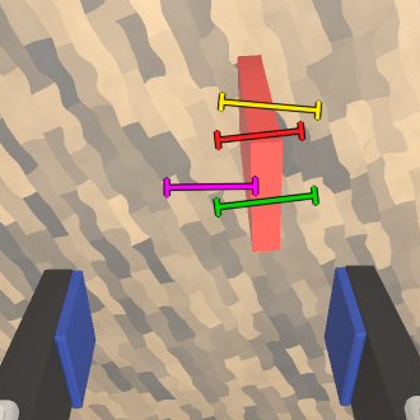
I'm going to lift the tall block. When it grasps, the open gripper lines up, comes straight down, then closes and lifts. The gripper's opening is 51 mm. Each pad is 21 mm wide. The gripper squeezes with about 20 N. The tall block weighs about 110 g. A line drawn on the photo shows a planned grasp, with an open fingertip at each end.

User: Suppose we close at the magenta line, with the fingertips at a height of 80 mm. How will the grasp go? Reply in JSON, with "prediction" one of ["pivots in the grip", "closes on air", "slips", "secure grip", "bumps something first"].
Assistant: {"prediction": "bumps something first"}
